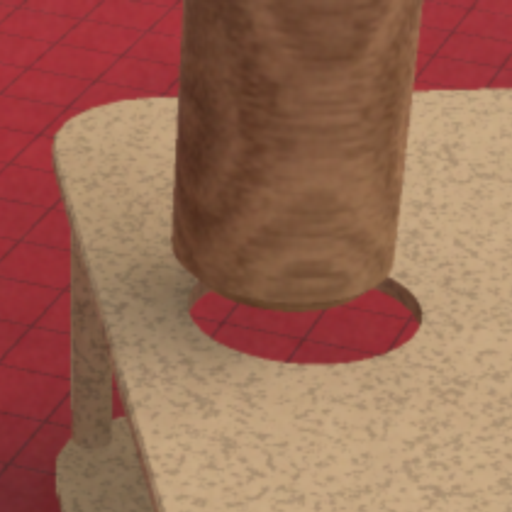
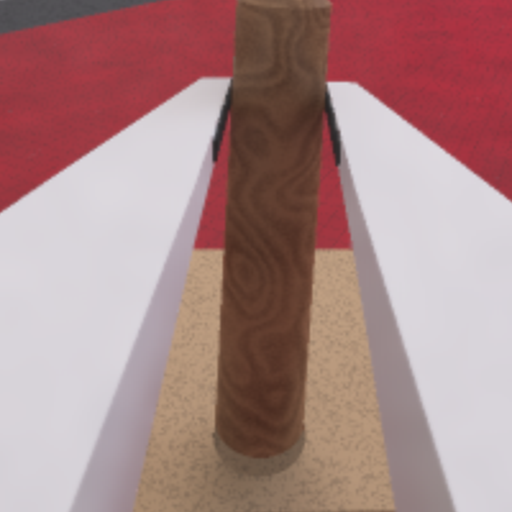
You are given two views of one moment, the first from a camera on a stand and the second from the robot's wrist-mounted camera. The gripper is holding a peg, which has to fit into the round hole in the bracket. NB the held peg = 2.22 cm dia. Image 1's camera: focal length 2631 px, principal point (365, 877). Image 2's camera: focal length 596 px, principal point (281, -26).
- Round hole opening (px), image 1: (305, 308)
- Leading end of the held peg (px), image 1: (281, 267)
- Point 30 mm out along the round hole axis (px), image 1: (321, 15)
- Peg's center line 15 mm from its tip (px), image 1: (293, 125)
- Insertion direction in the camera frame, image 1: [-0.06, 0.78, 0.63]
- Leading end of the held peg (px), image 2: (259, 425)
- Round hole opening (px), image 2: (259, 432)
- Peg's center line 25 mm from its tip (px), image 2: (264, 332)
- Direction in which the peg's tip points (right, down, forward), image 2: [-0.06, 0.99, 0.09]
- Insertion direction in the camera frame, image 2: [-0.03, 0.99, 0.12]
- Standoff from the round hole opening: 4 mm
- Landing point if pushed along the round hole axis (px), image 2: (258, 441)
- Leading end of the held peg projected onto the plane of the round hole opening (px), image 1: (279, 307)

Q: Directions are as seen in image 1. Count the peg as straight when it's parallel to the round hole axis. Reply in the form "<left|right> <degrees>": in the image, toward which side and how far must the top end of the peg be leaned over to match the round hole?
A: left 2

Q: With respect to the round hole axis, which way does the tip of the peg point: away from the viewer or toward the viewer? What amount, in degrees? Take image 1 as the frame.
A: Away, 1°

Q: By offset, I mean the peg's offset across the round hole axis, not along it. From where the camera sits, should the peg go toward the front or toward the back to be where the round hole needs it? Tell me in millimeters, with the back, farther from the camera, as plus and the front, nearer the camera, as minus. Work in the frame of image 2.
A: +3 mm

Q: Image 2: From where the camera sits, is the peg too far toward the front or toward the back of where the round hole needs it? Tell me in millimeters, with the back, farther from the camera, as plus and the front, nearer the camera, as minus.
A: -3 mm
